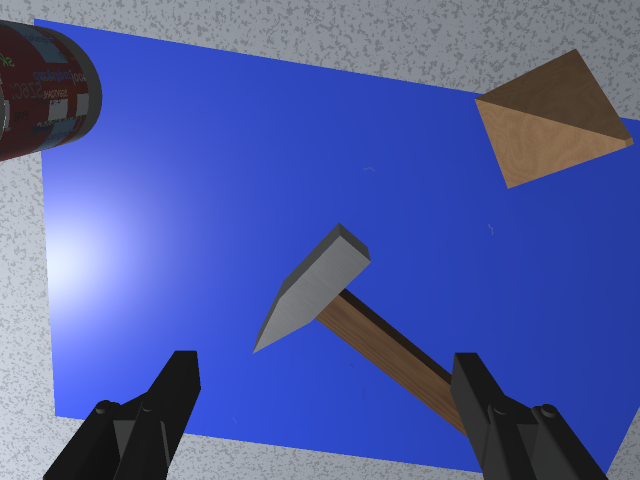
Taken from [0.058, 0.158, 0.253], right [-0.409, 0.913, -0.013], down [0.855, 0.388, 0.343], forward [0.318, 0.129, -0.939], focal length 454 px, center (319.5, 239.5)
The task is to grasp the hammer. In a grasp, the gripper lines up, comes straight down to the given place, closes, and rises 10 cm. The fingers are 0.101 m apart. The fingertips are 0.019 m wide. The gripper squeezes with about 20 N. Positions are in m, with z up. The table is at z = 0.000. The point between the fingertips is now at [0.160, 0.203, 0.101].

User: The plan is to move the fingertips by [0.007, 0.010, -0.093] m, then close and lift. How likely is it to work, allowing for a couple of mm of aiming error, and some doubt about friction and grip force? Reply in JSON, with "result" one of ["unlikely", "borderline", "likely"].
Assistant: {"result": "likely"}

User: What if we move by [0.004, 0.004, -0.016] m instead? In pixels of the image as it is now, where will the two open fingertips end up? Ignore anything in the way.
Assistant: [214, 359] and [446, 361]

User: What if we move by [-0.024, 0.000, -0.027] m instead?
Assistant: [233, 290] and [464, 291]

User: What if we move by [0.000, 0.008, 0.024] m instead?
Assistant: [201, 419] and [488, 421]

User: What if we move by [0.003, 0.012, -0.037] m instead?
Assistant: [241, 336] and [451, 338]
